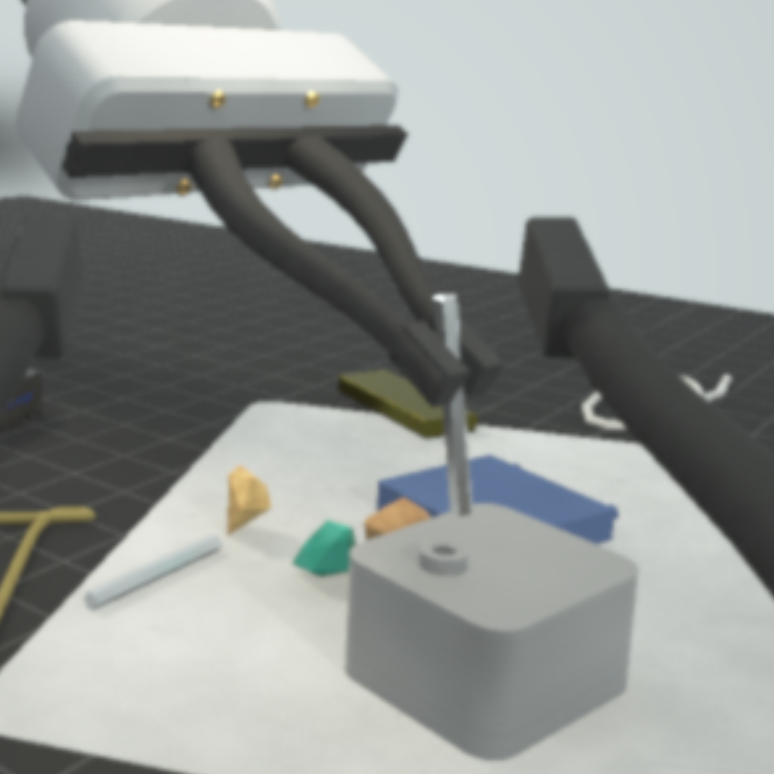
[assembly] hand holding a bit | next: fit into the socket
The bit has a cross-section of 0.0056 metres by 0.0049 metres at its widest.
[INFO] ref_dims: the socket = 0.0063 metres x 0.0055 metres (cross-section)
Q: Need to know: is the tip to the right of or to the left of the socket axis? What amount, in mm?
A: 3.7 mm right
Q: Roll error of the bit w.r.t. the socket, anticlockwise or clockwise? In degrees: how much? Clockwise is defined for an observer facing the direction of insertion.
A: Can't tell exactly from this view: somewhere between 21° clockwise and 31° anticlockwise. I'd look again from closer, or from another side.
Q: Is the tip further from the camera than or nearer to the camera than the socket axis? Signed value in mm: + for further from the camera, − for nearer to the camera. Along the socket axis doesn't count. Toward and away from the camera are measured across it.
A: -3.3
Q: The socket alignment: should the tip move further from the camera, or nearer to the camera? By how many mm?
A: 3.3 mm further
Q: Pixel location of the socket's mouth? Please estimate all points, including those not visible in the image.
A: (443, 549)
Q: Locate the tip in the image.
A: (461, 513)
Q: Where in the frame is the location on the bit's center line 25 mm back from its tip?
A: (454, 413)
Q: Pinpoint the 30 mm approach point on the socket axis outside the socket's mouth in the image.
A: (451, 434)
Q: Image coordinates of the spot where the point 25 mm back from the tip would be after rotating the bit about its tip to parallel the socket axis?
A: (468, 414)
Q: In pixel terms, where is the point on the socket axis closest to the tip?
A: (446, 506)
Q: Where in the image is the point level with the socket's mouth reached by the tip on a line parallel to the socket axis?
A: (458, 557)
